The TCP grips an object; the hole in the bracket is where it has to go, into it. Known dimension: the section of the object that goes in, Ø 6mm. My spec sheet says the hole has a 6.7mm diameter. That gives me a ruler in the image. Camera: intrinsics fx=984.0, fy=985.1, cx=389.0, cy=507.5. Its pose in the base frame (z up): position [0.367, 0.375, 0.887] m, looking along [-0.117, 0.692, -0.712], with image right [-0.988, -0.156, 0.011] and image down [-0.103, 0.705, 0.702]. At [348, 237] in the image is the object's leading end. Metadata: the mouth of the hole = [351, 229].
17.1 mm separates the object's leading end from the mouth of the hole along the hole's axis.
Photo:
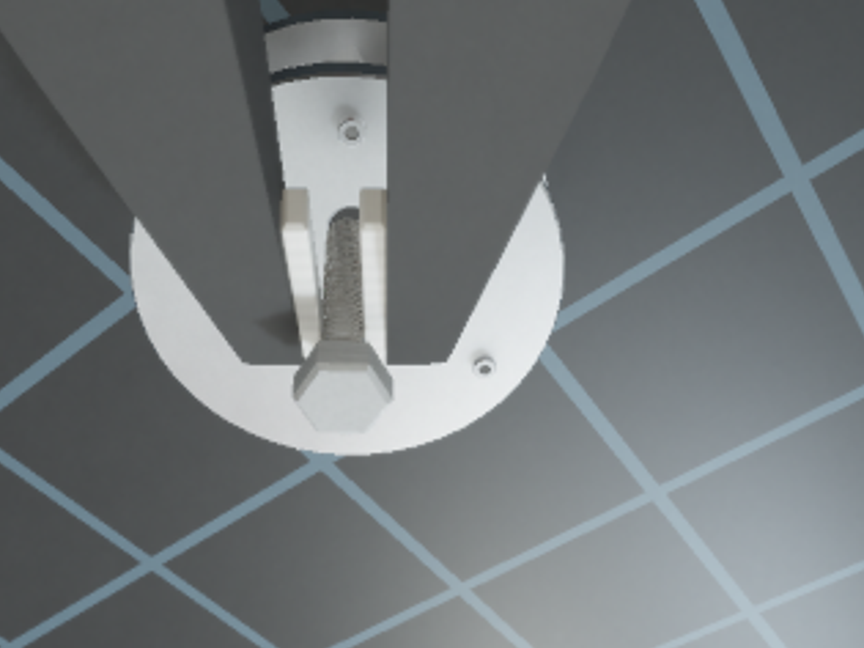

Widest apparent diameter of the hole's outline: 45 px
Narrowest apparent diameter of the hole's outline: 41 px
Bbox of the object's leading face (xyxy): [326, 217, 370, 257]
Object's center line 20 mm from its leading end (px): [345, 324]
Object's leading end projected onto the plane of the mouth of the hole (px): [350, 176]
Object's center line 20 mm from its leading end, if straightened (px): [345, 324]
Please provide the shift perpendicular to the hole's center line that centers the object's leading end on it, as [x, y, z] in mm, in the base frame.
[-1.2, 8.2, 0.0]
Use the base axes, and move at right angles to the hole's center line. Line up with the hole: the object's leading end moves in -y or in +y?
+y
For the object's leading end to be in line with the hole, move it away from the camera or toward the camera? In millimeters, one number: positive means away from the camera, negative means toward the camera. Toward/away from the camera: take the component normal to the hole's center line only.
8
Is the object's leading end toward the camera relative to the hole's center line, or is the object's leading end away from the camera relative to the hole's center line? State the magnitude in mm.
Toward, 8 mm
